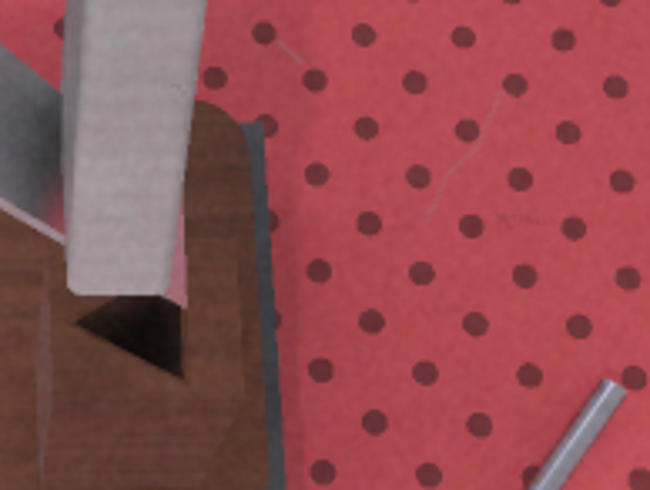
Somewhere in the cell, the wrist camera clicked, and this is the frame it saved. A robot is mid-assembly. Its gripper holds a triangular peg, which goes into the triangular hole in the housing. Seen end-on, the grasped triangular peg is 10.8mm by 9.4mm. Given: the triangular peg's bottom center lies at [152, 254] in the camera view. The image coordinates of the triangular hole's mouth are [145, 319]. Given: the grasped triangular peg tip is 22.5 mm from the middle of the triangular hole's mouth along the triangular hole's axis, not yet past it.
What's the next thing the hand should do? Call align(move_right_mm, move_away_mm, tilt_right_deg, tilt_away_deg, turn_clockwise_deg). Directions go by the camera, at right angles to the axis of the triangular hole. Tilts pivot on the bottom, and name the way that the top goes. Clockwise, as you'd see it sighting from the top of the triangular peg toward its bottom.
align(1.1, 0.4, 15, 14, -1)
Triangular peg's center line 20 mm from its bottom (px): [99, 219]
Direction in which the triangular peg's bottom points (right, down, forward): [0.32, 0.10, 0.94]
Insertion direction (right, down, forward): [0.01, 0.27, 0.96]
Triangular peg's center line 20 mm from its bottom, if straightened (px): [172, 181]
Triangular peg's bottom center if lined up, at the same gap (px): [164, 253]
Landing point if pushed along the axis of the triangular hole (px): [134, 320]
